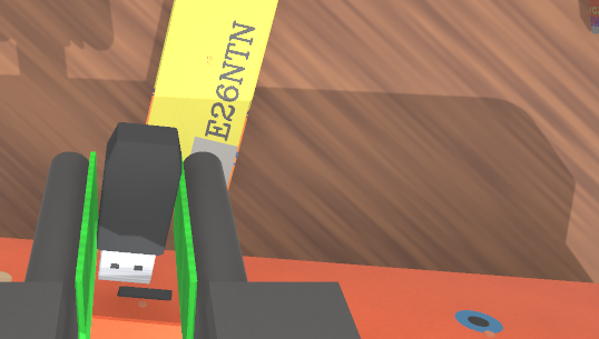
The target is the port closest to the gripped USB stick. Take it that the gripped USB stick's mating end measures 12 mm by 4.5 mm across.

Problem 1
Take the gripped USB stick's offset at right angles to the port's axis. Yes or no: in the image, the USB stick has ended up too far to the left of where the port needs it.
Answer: Yes
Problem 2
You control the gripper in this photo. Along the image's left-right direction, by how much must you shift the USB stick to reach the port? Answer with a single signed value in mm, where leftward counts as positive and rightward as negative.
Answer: -5 mm
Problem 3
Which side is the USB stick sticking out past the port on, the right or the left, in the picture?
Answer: left
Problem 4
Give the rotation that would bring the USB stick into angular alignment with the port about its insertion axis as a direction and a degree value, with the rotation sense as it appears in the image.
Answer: clockwise 7 deg
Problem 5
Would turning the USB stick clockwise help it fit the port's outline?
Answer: Yes.
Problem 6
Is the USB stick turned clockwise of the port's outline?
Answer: No.
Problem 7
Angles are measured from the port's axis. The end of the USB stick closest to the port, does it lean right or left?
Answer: It leans left.
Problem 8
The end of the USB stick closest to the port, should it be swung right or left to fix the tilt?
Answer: It should be swung right.
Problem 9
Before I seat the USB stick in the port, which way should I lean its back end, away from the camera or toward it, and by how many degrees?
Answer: Away from the camera, by 27 degrees.
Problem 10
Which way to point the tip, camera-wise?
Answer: Toward the camera.
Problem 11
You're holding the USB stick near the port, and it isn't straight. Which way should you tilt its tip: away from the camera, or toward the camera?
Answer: toward
